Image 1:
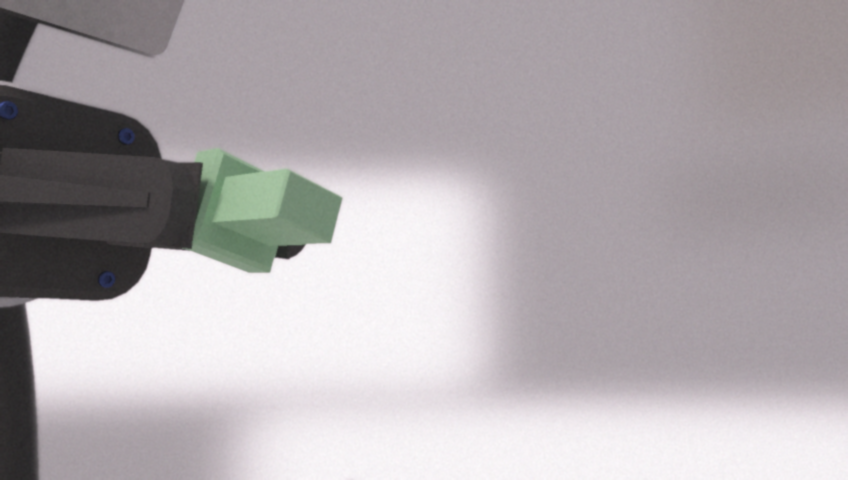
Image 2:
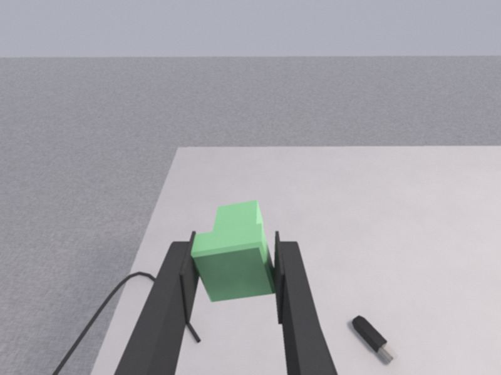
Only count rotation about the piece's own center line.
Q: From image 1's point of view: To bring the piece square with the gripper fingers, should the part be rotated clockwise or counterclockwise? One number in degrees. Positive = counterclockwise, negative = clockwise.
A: +13
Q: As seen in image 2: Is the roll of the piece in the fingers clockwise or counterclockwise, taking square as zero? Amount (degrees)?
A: 13° counterclockwise
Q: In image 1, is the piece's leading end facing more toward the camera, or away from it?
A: toward
